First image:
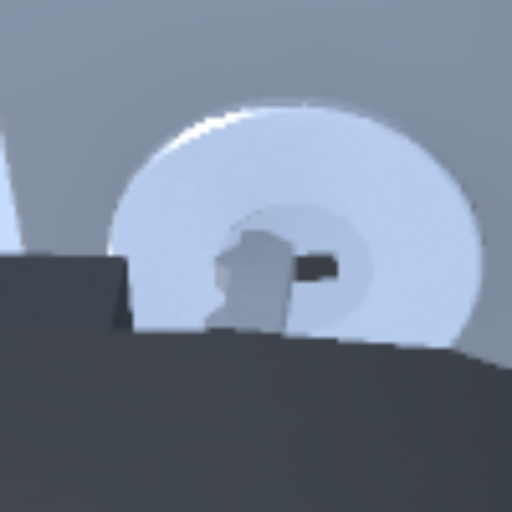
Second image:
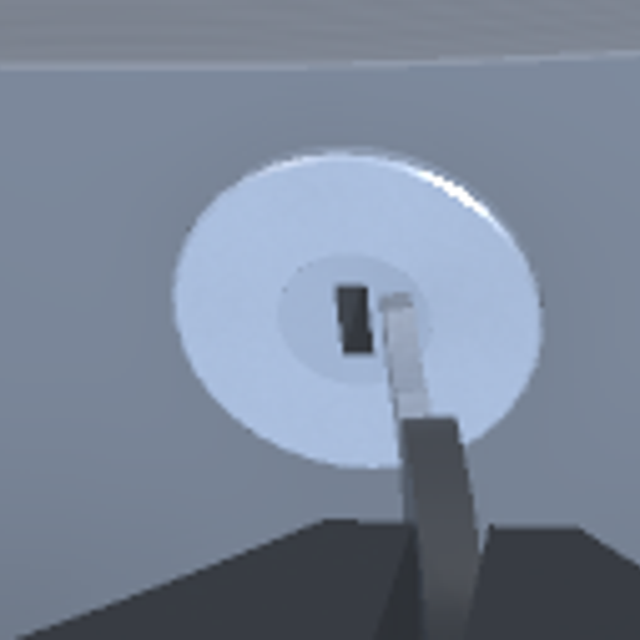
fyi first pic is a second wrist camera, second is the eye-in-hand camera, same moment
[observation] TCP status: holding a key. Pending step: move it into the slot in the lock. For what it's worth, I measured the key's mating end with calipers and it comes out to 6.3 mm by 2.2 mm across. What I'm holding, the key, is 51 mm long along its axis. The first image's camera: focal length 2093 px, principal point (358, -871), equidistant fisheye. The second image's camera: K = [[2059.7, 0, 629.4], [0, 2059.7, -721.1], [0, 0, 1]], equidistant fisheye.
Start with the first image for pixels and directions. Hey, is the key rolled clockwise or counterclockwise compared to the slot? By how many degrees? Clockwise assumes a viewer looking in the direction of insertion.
Clockwise, 4 deg
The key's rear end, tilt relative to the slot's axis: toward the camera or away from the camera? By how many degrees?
Toward, 10 deg
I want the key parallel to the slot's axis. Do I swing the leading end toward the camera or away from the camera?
Toward
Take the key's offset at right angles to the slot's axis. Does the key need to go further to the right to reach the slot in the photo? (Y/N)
Y
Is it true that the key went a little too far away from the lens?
No
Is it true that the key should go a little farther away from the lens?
Yes
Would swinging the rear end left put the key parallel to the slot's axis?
No
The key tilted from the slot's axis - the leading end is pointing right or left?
Right
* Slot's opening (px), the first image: (295, 268)
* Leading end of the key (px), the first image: (256, 244)
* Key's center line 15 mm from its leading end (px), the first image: (239, 316)
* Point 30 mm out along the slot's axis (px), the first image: (282, 491)
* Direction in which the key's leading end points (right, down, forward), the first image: [0.03, 0.17, 0.99]
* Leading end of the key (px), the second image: (395, 303)
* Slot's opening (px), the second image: (354, 320)
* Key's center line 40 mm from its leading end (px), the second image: (441, 590)
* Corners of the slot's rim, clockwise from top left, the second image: (334, 285), (366, 284), (374, 355), (343, 355)
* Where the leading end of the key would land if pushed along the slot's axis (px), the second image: (398, 292)
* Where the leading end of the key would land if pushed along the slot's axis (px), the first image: (257, 232)
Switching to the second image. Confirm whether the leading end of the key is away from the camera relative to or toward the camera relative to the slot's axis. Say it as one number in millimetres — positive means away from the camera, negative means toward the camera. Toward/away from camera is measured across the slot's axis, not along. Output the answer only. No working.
-3.5
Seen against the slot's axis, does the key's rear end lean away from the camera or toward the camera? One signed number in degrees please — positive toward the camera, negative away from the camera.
4
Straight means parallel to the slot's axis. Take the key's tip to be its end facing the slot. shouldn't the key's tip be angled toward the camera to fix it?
yes
